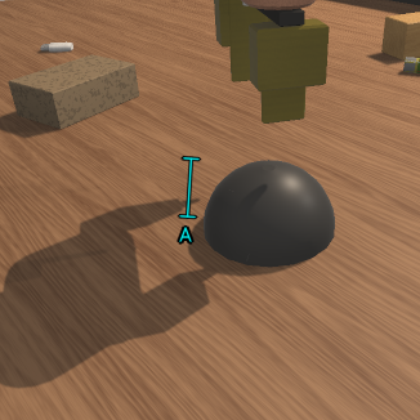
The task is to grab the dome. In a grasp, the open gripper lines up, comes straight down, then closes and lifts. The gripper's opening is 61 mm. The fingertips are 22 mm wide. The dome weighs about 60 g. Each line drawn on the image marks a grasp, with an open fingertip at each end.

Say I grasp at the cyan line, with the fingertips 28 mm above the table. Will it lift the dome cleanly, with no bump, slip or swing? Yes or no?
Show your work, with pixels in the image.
Open fingertips: [191, 158] and [187, 216]
Way in: clear.
Between the pads: nothing. They close 7 mm to the side of it.
Answer: No
